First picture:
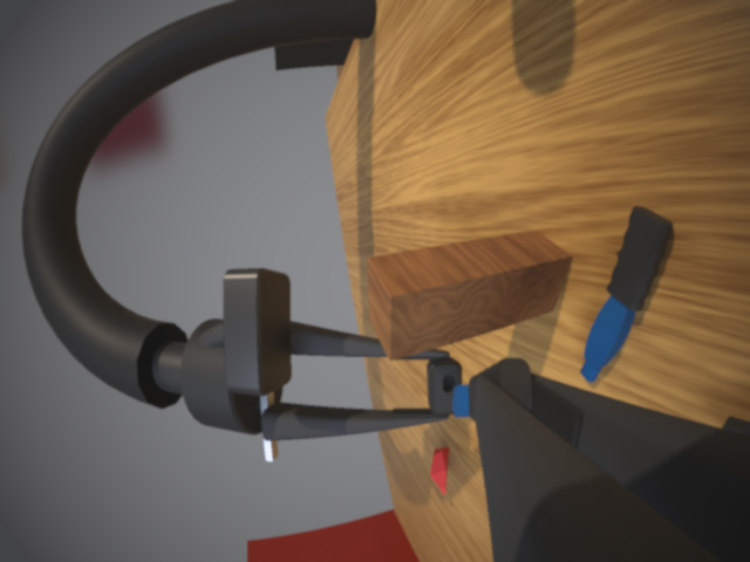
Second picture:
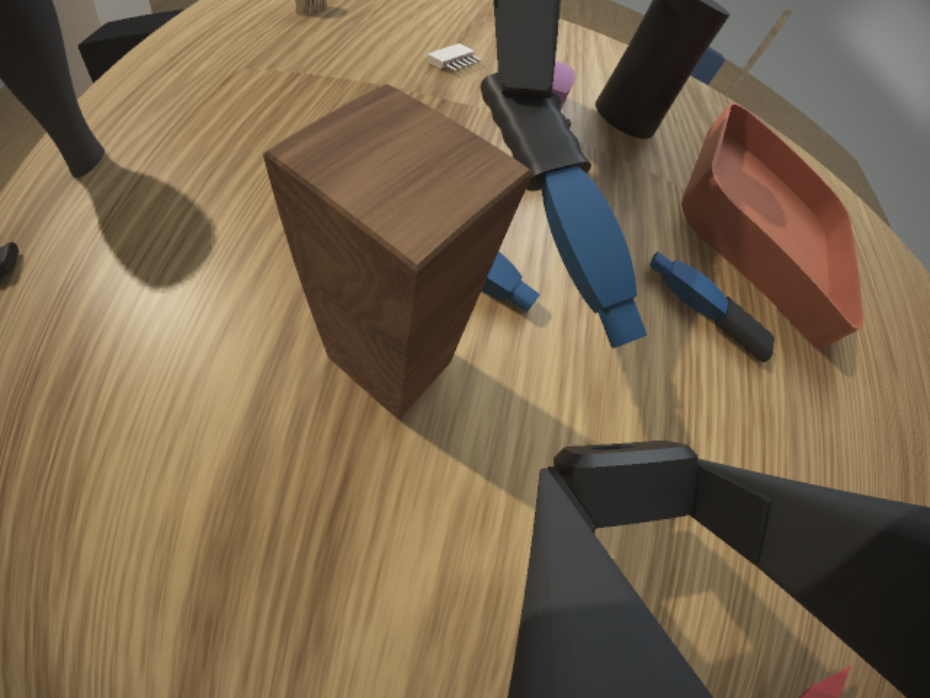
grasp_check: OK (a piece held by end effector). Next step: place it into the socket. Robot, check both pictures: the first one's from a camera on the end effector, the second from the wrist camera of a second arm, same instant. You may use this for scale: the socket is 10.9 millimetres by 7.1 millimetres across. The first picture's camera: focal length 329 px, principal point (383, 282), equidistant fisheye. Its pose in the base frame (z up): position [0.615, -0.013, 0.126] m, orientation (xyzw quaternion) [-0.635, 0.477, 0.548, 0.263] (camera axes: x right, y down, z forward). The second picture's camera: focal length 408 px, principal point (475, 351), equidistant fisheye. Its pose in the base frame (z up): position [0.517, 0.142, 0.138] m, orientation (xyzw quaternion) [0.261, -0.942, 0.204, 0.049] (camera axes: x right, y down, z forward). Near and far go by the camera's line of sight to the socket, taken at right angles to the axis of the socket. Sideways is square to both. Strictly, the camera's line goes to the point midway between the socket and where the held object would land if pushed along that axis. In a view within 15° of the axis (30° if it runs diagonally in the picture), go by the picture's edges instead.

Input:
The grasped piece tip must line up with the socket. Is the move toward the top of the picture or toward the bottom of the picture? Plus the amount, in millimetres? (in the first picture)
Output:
up, 5.0 mm
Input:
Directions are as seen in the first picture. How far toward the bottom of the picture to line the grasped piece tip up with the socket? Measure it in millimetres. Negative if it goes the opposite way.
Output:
-5.0
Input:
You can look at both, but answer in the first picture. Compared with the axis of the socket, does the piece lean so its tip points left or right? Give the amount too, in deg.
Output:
0 degrees
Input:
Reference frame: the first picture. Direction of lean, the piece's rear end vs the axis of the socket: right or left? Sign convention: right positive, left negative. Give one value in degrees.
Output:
0
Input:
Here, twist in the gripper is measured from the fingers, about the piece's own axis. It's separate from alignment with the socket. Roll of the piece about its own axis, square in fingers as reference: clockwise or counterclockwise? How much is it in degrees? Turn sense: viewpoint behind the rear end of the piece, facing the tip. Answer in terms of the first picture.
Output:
0 degrees
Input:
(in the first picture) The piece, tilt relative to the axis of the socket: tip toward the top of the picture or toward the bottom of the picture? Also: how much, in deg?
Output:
down, 19 degrees
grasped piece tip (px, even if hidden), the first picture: (457, 404)
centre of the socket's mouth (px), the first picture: (449, 384)
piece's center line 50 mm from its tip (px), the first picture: (484, 397)
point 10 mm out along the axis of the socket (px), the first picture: (452, 388)
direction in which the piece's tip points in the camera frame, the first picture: [0.02, 0.40, 0.92]
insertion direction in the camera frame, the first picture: [0.01, 0.08, 1.00]
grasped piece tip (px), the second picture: (629, 342)
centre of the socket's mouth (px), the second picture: (612, 447)
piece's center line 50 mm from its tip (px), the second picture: (553, 165)
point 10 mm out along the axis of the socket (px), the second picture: (612, 405)
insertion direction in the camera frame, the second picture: [0.00, 0.99, -0.11]
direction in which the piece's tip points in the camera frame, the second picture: [0.34, 0.94, -0.10]
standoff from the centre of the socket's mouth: 25.1 mm
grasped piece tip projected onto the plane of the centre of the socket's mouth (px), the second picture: (631, 445)
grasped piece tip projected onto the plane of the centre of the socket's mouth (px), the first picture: (448, 392)
